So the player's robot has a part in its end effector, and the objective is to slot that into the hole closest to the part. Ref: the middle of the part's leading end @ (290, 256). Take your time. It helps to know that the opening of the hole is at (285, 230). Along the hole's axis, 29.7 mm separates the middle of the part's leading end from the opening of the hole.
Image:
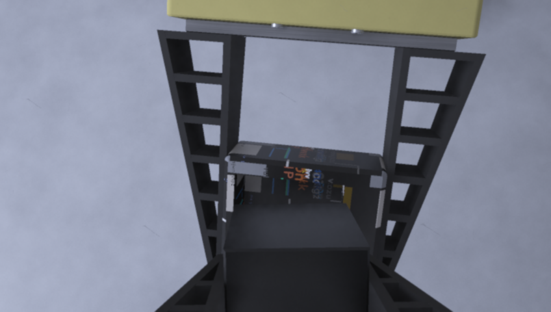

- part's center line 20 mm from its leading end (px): (292, 276)
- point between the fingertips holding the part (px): (292, 274)
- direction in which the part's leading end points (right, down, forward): [-0.01, -0.18, 0.98]
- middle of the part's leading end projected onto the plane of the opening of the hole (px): (297, 226)
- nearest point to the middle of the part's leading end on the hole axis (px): (276, 260)
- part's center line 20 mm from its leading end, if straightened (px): (284, 281)

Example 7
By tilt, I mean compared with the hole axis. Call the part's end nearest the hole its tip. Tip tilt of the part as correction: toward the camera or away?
As correction, the tip should be tilted 7° toward the camera.

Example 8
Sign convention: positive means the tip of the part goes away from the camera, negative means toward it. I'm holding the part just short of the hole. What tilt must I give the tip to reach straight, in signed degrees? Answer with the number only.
-7

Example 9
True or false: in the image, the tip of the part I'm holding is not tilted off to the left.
False

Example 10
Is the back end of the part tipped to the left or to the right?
right

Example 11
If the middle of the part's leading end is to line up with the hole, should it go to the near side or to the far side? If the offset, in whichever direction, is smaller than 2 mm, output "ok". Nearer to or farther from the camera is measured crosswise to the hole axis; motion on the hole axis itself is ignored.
far side

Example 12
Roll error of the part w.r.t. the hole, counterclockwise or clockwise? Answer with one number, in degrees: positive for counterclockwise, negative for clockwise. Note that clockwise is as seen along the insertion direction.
5

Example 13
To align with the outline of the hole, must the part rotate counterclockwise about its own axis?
no
